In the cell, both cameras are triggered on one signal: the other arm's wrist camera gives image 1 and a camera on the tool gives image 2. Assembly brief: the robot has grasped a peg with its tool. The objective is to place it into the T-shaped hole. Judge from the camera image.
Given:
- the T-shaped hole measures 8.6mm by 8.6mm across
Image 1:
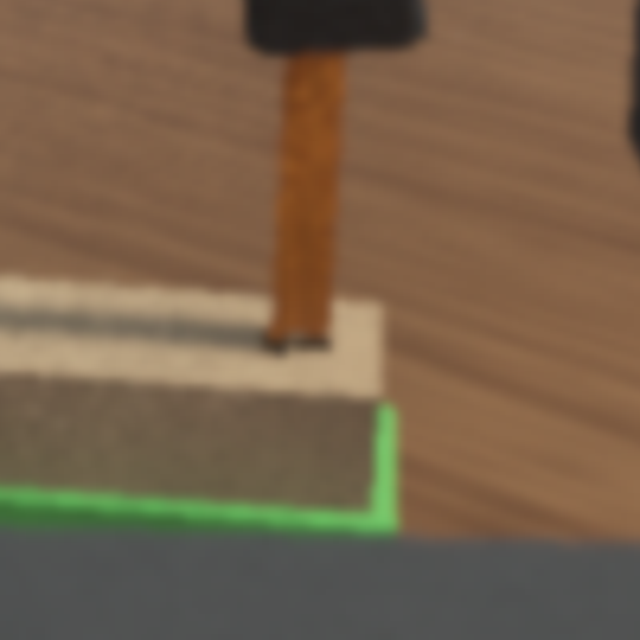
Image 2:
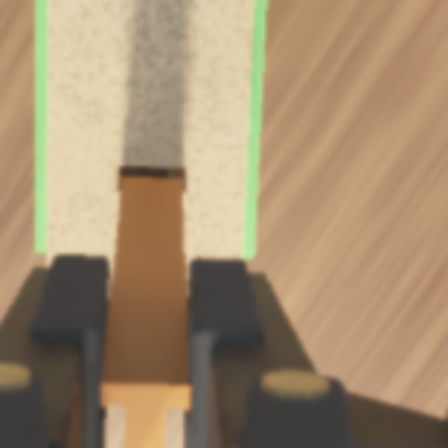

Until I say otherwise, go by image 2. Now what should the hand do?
It's lined up and straight, so guide it straight in.
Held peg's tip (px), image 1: [300, 327]
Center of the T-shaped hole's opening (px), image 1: [296, 340]
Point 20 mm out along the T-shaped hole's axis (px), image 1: [304, 193]
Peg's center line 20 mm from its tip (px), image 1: [308, 180]
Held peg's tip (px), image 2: [151, 207]
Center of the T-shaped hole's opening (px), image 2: [151, 200]
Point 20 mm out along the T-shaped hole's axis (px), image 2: [150, 254]
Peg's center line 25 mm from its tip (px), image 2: [149, 279]
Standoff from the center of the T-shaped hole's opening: 1.9 mm
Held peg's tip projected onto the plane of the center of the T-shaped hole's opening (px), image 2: [151, 202]
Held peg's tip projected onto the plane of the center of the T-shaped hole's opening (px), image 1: [299, 341]

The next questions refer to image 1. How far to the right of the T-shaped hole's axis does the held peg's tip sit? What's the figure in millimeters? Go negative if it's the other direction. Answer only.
0.4
